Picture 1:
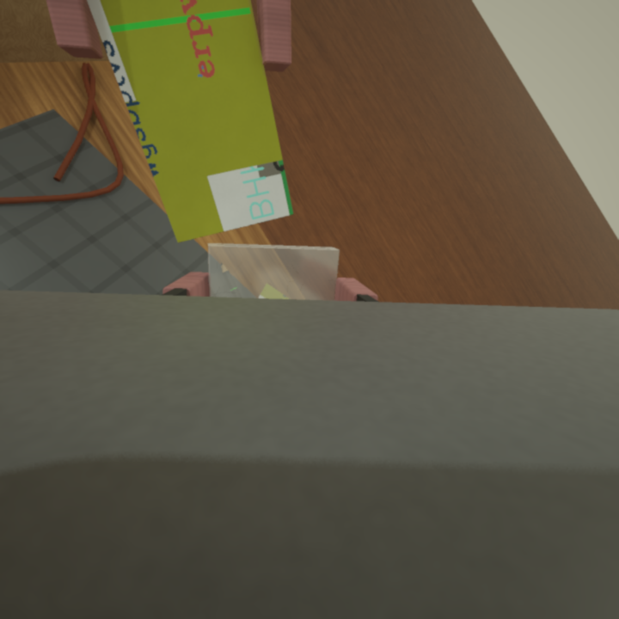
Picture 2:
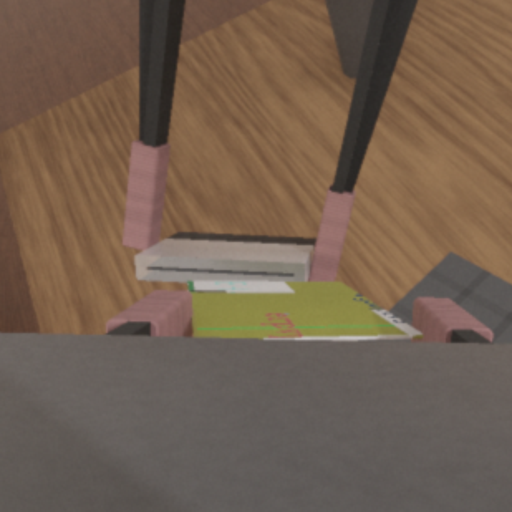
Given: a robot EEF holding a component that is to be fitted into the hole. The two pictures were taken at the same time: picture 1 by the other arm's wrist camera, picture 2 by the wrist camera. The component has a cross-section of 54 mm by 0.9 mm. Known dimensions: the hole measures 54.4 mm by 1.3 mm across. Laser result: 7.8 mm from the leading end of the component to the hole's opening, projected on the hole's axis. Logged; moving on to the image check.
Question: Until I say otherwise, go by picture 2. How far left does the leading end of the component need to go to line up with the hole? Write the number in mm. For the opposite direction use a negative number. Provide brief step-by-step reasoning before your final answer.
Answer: Tip at (265, 282), hole at (220, 271)
Gap along the axis ≈ 7.8 mm
Pushed straight in, it lands at (269, 277)
Its miss has a component of 48.8 px right
Scale that way ≈ 2.71 px/mm
Offset = 48.8 / 2.71 = 18.0 mm
Final answer: 18.0

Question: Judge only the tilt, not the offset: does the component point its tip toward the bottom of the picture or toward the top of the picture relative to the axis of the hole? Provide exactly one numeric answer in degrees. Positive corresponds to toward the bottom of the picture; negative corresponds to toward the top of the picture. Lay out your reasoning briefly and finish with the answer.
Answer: Tip at (265, 282)
50 mm back along its center line: (289, 309)
If it were straight, that would be at (237, 324)
The difference has a component of 12.8 px toward the top of the picture
At about 3.4 px/mm, that's 12.8 / 3.4 = 3.8 mm
Its rear end leans asin(3.8 / 50) = 4° that way, so its tip points toward the bottom of the picture
Final answer: 4

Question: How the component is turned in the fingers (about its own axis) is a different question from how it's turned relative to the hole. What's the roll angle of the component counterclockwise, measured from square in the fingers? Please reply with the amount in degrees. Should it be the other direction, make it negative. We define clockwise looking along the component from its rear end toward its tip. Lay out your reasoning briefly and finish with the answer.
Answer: Across its tip, its midline runs from (191, 282) to (335, 282)
Square in the fingers, that would run from (191, 282) to (335, 282)
So it's rolled about 0°
Final answer: 0

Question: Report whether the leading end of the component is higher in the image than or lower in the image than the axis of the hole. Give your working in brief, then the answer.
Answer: Tip at (265, 282), hole at (220, 271)
Gap along the axis ≈ 7.8 mm
Pushed straight in, it lands at (269, 277)
Its miss has a component of 5.4 px toward the bottom of the picture
Scale that way ≈ 2.68 px/mm
Offset = 5.4 / 2.68 = 2.0 mm
Final answer: lower

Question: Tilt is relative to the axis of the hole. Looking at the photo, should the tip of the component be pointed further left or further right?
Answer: It should be pointed further right.

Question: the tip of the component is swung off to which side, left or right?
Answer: left
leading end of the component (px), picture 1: (237, 228)
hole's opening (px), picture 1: (275, 246)
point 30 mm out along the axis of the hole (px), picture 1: (278, 179)
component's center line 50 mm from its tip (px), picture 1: (201, 102)
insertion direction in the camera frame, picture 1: [-0.07, 0.95, 0.31]
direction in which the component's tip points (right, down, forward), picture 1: [0.18, 0.87, 0.46]
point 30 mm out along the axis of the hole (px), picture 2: (199, 292)
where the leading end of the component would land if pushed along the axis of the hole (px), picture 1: (237, 245)
